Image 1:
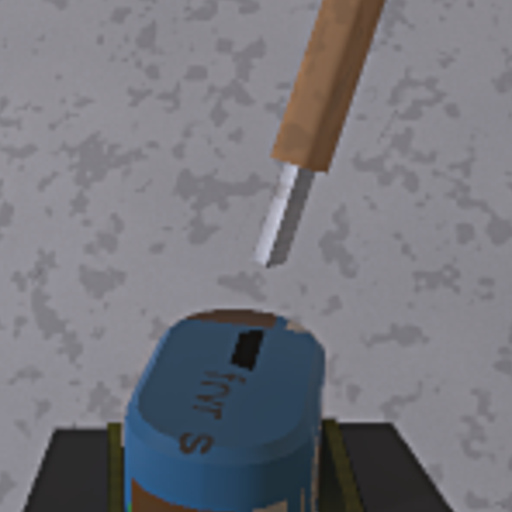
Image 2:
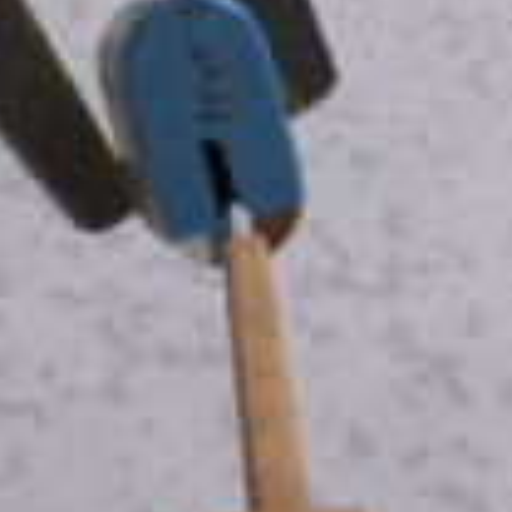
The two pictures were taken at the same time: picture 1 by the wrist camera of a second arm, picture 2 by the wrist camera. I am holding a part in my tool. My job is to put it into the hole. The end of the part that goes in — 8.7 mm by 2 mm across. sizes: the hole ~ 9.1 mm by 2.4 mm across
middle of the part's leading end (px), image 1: [267, 262]
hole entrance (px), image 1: [247, 348]
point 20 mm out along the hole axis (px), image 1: [254, 151]
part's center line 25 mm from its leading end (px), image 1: [346, 27]
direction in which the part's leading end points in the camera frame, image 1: [-0.32, 0.95, -0.01]
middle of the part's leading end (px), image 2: [241, 240]
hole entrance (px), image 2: [220, 177]
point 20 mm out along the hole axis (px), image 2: [268, 196]
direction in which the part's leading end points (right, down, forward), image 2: [-0.01, -0.34, 0.94]
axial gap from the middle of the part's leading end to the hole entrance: 6.8 mm
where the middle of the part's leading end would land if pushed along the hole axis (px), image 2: [226, 232]
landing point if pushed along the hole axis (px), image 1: [264, 325]

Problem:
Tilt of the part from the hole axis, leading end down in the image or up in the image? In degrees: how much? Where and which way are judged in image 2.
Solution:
up, 19°

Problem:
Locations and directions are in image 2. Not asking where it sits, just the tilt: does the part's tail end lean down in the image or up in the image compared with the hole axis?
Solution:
down

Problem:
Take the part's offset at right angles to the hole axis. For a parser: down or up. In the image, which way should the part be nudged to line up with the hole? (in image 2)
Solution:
up

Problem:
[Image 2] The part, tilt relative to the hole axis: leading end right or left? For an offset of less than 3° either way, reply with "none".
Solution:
right

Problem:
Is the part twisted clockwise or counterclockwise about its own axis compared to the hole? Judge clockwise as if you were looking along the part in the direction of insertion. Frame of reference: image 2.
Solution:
clockwise

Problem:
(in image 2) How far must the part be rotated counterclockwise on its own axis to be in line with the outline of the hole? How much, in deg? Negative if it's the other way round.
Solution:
9

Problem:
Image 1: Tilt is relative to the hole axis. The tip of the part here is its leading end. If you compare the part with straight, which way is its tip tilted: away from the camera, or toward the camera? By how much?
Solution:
Toward the camera, 14 degrees

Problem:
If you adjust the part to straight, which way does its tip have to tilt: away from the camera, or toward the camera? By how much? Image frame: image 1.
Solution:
Away from the camera, 14 degrees
